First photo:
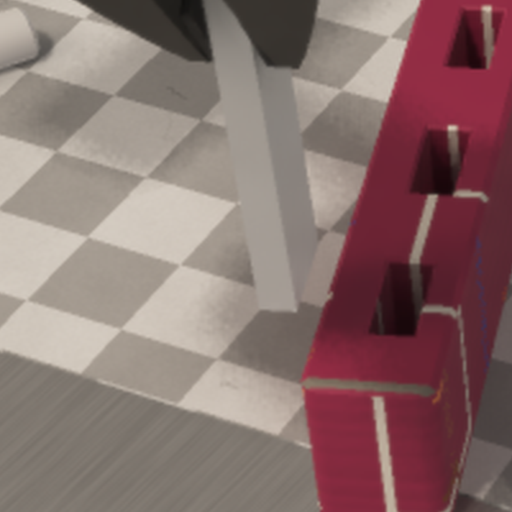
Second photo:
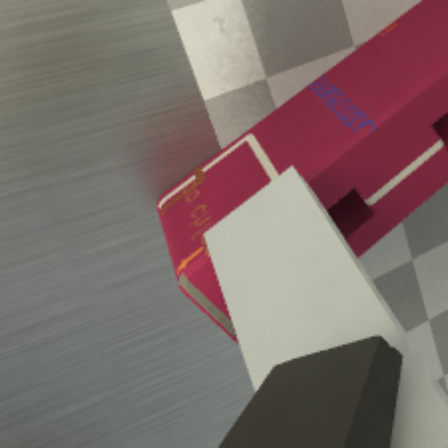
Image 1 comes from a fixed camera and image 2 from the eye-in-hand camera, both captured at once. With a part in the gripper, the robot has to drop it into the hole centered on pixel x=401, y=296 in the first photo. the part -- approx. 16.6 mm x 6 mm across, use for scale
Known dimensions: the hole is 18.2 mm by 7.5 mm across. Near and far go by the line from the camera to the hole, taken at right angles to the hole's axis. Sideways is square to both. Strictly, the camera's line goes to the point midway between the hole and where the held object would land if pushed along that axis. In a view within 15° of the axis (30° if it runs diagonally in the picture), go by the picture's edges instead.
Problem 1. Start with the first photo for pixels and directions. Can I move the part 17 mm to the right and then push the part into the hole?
Yes. It's already straight, so go ahead.
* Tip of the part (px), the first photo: (289, 277)
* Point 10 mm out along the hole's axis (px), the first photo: (395, 248)
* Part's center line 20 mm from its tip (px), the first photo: (272, 178)
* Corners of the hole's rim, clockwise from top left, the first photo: (388, 259), (434, 262), (414, 334), (367, 331)
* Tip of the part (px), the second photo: (259, 210)
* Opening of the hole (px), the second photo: (325, 235)
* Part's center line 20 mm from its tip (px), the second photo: (290, 274)
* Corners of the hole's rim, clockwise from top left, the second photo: (271, 257), (355, 189), (376, 215), (295, 283)
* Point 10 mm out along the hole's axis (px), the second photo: (343, 263)
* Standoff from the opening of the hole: 7 mm
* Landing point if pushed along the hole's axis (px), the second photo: (250, 193)
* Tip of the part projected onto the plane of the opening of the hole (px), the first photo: (294, 308)

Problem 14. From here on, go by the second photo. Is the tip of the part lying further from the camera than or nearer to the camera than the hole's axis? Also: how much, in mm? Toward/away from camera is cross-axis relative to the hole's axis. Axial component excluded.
16 mm nearer

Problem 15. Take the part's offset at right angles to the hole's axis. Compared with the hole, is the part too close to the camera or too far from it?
Too close
